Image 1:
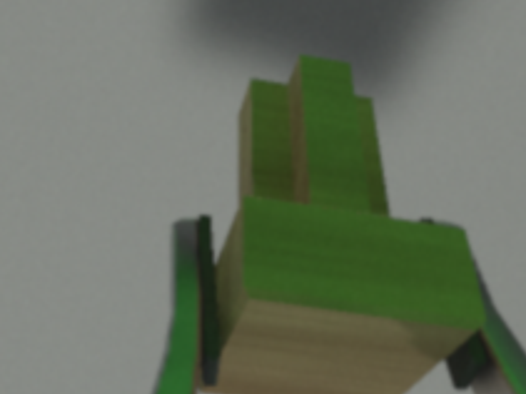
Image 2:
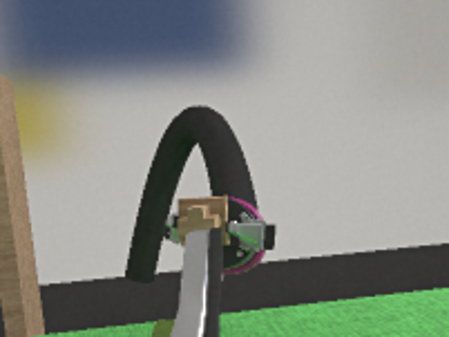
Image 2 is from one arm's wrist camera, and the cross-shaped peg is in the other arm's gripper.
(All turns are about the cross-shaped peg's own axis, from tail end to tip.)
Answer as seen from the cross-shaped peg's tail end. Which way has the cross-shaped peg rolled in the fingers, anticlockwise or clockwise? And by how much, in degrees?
Clockwise, 8 deg

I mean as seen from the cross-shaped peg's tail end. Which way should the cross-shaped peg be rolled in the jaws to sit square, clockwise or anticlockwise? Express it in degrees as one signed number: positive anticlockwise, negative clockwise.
8
